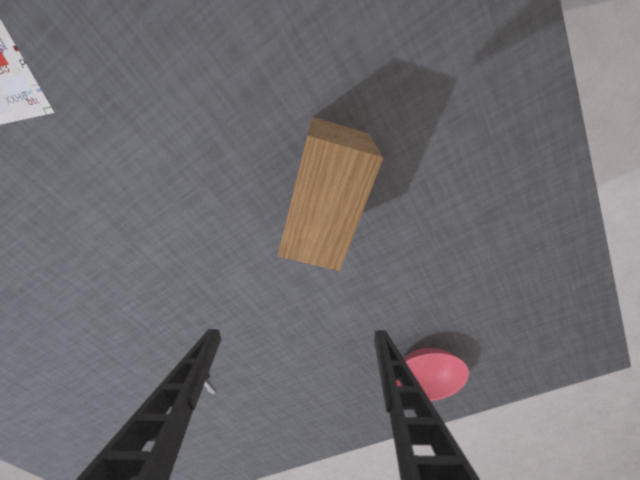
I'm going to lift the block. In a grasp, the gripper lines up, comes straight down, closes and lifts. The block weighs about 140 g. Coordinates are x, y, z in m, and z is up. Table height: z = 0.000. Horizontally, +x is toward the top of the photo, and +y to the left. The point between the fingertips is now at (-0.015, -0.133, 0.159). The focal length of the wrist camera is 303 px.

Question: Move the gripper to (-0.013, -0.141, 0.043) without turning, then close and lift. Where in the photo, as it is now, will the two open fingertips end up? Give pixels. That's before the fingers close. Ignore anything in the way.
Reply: (283, 200) and (362, 200)

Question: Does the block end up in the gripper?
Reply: Yes.
